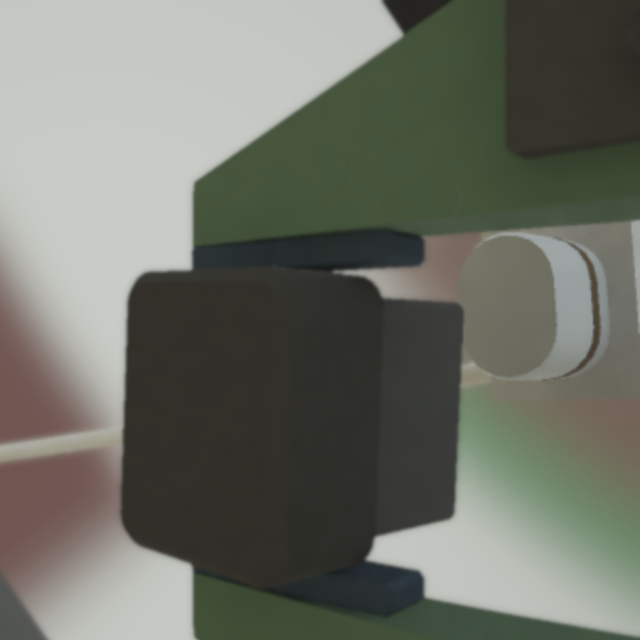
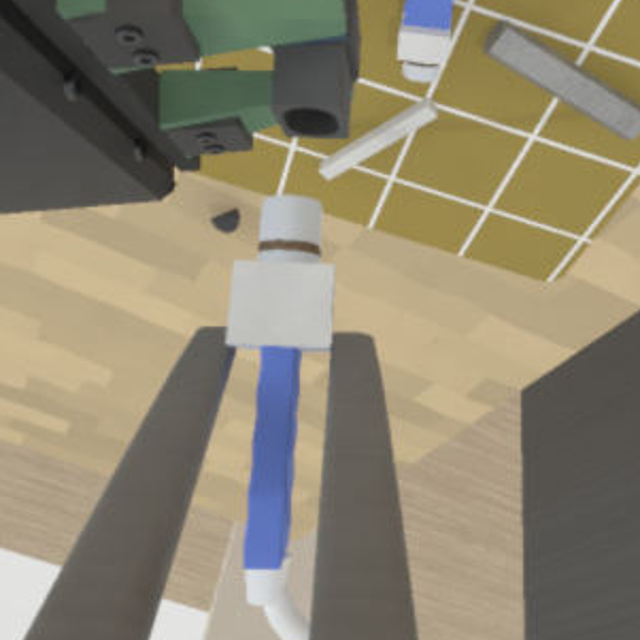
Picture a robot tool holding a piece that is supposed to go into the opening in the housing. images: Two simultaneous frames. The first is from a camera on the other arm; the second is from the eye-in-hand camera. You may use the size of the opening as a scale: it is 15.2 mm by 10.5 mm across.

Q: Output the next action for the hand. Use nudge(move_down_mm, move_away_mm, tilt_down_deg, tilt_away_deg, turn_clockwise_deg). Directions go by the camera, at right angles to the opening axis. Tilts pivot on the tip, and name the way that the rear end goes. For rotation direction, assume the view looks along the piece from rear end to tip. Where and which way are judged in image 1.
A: nudge(9.1, 1.0, 0, 0, -6)
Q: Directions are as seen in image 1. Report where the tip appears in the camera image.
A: (505, 306)
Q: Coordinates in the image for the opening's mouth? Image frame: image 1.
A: (387, 404)
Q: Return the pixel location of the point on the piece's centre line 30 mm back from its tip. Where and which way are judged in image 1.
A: (625, 313)
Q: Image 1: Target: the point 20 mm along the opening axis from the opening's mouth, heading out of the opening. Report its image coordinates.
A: (500, 396)
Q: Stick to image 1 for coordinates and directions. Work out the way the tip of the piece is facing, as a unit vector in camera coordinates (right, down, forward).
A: [-0.78, 0.00, -0.62]
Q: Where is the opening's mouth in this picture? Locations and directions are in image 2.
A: (311, 122)
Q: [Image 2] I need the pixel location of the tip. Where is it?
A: (293, 205)
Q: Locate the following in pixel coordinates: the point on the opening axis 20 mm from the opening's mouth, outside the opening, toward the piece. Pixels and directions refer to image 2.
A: (304, 222)
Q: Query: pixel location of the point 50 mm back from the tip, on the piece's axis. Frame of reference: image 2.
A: (269, 524)
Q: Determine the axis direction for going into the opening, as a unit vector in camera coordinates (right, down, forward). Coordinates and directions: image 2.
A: [0.04, -0.95, 0.31]
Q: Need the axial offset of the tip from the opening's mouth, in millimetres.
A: 19 mm
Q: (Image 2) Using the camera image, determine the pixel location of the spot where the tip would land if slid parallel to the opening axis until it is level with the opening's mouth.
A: (301, 104)
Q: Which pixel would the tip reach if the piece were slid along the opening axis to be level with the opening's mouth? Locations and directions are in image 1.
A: (396, 299)
